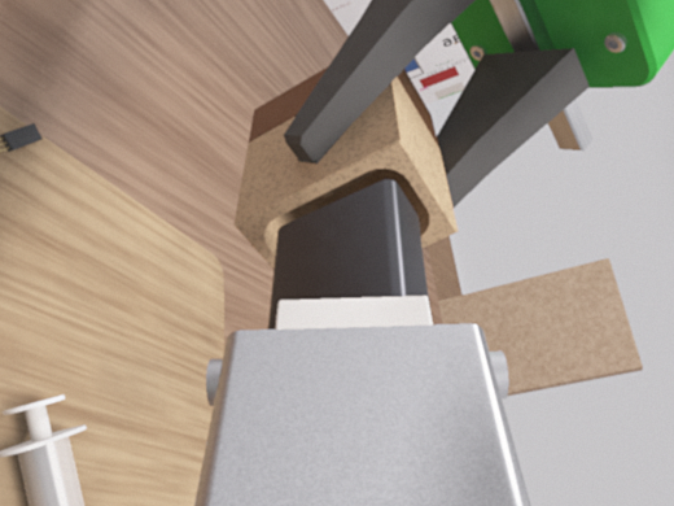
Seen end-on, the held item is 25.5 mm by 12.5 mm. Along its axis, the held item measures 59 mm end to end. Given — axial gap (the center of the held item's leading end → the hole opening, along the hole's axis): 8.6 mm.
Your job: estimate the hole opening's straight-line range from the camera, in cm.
14.1 cm

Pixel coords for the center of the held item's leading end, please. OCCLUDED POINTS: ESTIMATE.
[346, 223]

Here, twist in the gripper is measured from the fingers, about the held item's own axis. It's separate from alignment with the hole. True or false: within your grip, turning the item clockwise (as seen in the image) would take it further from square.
False

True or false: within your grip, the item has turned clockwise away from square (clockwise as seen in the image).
False

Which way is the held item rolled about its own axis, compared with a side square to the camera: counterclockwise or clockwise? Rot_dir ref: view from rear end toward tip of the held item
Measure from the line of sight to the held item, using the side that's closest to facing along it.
counterclockwise

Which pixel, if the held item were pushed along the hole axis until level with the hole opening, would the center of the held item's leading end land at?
[346, 197]

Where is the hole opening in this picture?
[346, 229]

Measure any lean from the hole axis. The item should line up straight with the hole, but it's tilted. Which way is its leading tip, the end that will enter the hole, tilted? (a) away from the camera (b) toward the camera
b

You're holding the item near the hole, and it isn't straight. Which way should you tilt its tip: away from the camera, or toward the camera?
away

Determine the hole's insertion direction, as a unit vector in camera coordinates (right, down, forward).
[0.02, -0.66, 0.75]

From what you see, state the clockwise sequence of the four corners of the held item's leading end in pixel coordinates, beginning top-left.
[279, 228], [390, 178], [416, 218], [308, 263]

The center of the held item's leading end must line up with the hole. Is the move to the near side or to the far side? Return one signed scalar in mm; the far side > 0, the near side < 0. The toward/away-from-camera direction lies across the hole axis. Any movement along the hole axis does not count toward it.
8.2
